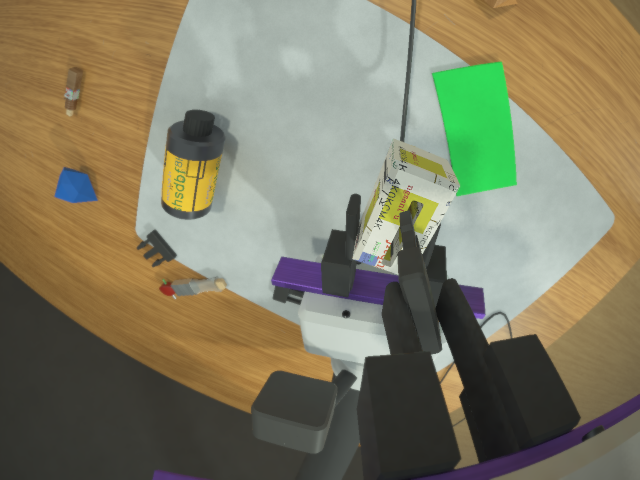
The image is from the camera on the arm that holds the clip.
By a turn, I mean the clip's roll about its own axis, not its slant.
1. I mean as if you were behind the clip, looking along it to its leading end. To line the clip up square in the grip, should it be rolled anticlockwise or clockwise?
clockwise
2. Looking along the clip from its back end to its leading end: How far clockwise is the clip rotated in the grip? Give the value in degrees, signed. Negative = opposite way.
-22.1
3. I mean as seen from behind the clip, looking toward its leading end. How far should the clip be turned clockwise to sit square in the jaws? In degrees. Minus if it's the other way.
22.1
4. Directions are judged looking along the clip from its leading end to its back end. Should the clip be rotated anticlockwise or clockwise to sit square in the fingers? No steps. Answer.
anticlockwise
